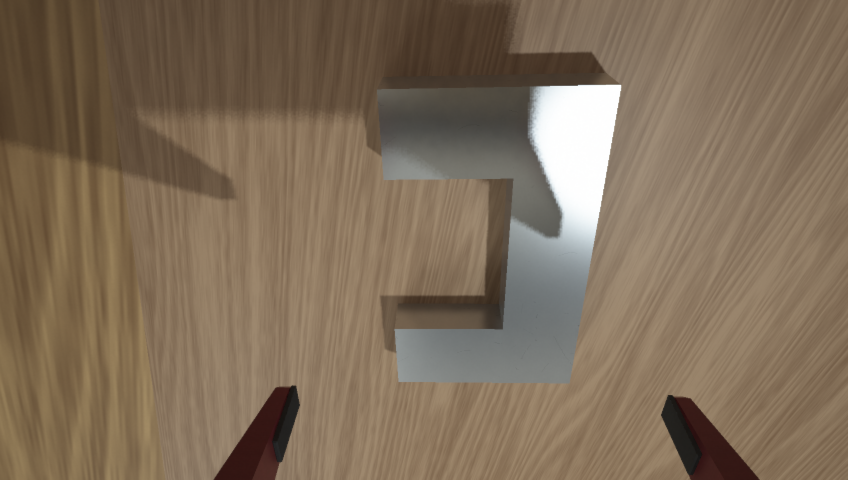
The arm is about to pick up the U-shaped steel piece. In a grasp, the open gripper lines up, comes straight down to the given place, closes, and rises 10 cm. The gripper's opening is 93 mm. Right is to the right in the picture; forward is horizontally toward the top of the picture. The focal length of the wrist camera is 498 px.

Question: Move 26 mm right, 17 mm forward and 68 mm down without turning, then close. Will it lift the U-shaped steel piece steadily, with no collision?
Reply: Yes.

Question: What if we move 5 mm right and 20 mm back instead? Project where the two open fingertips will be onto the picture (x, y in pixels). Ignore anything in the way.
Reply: (325, 444) and (664, 454)

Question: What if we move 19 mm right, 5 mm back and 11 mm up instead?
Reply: (366, 447) and (758, 459)

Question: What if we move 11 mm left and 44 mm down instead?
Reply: (300, 292) and (581, 297)
